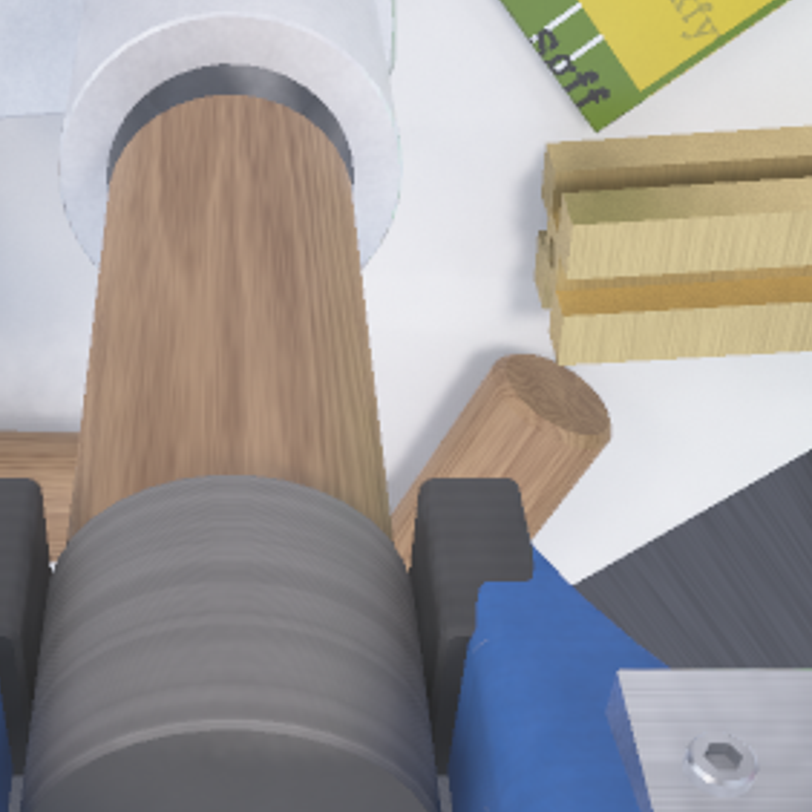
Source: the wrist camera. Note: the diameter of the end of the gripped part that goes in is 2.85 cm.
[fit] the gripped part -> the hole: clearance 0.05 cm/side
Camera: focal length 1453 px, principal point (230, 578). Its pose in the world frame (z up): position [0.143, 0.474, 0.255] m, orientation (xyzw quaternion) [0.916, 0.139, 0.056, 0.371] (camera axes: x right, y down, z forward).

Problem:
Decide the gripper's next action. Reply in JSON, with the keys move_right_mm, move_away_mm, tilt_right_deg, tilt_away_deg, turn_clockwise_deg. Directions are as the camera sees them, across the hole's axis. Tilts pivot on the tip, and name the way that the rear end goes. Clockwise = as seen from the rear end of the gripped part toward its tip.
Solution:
{"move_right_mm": 0.0, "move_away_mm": 0.0, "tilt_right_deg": 0, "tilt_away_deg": 0, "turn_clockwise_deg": 0}

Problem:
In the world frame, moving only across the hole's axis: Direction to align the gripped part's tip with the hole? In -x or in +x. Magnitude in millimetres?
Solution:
0.0 mm

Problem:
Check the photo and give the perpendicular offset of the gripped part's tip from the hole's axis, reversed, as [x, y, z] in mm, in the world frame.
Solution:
[0.0, 0.0, 0.0]
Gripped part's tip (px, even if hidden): (230, 202)
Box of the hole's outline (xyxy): [106, 64, 353, 288]
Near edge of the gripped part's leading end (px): (230, 103)
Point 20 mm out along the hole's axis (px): (230, 274)
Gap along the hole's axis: 4.5 mm
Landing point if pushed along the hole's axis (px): (230, 182)
